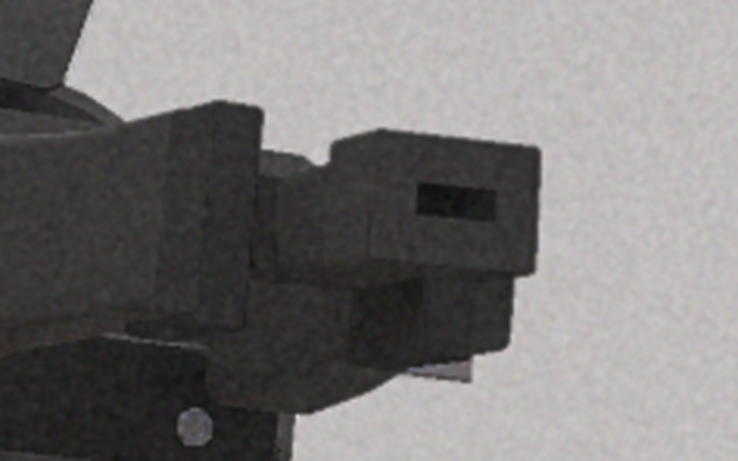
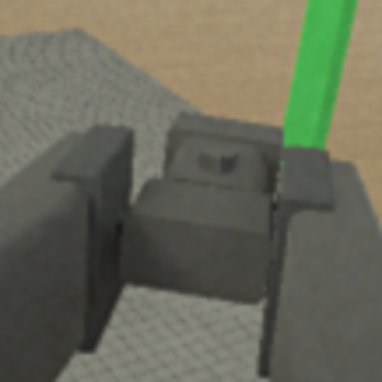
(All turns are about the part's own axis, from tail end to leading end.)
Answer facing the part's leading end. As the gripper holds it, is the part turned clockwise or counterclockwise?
counterclockwise
